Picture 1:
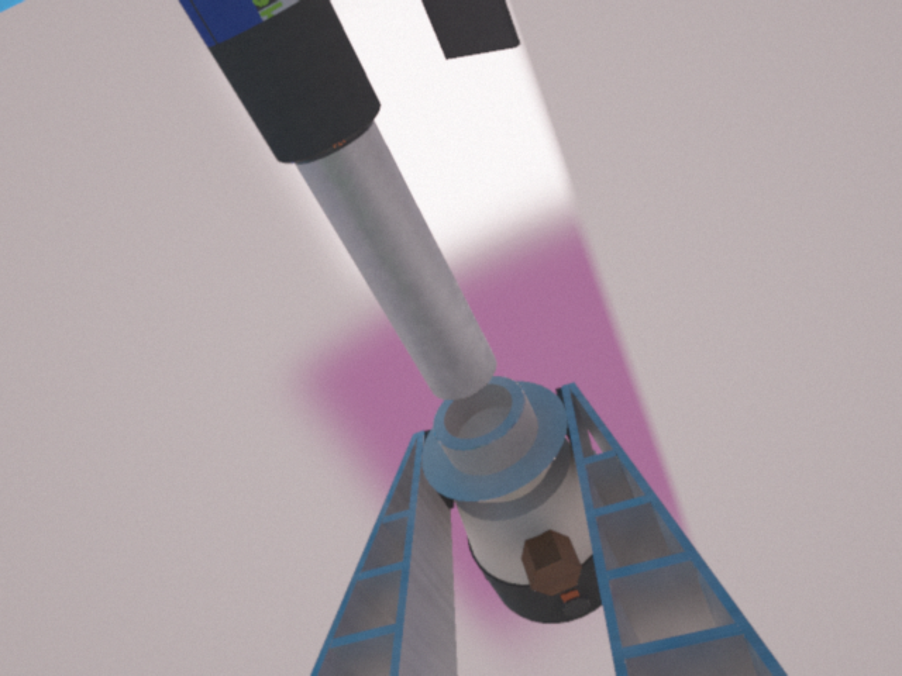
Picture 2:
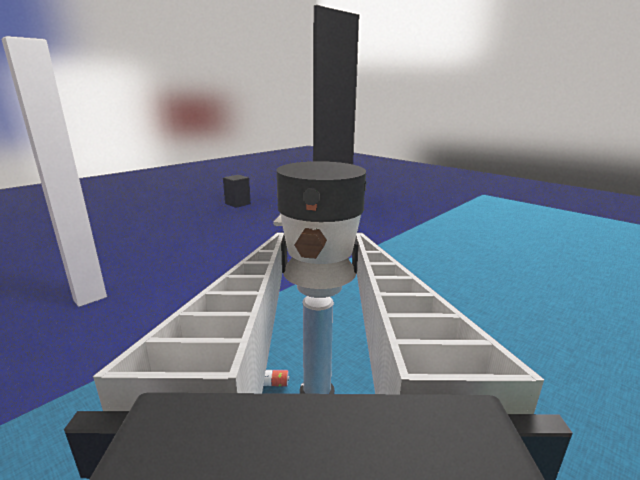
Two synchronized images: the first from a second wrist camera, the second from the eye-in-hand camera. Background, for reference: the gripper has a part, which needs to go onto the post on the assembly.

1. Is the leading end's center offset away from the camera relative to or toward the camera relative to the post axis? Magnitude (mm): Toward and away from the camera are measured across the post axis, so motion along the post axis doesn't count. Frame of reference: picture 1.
toward, 1 mm
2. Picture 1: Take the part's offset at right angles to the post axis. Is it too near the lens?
Yes
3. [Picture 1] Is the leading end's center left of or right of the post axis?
left
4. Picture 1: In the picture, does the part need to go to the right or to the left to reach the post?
It needs to go to the right.
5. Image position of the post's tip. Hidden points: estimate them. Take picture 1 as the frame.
(465, 377)
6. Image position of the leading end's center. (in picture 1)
(477, 410)
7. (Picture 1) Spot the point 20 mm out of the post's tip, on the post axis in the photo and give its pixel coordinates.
(497, 435)
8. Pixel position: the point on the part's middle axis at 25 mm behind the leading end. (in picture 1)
(515, 477)
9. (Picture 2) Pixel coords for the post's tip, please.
(318, 300)
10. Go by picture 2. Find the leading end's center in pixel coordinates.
(319, 286)
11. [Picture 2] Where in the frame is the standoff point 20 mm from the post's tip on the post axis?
(318, 265)
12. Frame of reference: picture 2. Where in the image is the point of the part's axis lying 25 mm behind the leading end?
(320, 241)
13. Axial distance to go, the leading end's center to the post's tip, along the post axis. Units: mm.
9 mm
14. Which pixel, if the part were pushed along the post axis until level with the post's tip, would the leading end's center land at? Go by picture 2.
(319, 301)
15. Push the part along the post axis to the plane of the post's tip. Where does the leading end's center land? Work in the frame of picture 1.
(462, 383)
